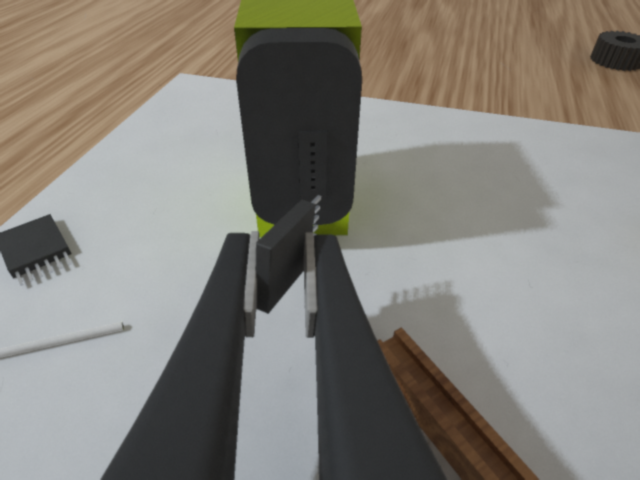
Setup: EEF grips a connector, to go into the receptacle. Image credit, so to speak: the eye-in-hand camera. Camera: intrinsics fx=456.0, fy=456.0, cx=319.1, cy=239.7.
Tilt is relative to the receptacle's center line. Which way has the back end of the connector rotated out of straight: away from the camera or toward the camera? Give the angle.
Toward the camera, 13°
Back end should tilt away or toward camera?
away
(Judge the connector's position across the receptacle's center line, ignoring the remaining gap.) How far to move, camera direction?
5.2 mm toward the camera.
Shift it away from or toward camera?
Toward
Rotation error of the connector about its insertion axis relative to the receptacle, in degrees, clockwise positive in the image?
+4
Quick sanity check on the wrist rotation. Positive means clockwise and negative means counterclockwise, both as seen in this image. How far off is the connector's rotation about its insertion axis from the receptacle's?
4°
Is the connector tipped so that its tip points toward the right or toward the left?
Its tip points toward the right.
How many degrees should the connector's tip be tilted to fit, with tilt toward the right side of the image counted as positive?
-26°
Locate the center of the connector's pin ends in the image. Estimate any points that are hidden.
(316, 221)
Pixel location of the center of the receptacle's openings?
(313, 167)
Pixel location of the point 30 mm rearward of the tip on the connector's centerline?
(268, 273)
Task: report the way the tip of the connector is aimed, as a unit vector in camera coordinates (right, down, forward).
[0.41, -0.48, 0.77]
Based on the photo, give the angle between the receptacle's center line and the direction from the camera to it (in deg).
35 degrees
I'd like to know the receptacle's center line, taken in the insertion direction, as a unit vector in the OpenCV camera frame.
[-0.04, -0.69, 0.72]
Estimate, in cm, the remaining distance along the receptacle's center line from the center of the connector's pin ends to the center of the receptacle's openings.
2.20 cm
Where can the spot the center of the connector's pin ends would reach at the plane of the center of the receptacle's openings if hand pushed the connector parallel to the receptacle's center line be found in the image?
(314, 179)
